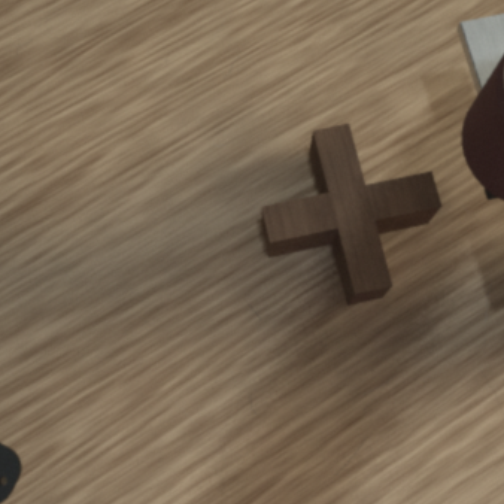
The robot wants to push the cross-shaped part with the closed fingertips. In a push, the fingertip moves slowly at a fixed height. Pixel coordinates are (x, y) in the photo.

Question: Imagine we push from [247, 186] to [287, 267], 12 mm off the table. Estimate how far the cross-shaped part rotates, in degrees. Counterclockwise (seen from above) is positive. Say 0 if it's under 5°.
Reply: 37

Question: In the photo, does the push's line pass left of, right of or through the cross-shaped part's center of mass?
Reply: Left of it

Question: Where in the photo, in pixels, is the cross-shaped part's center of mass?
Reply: [348, 215]
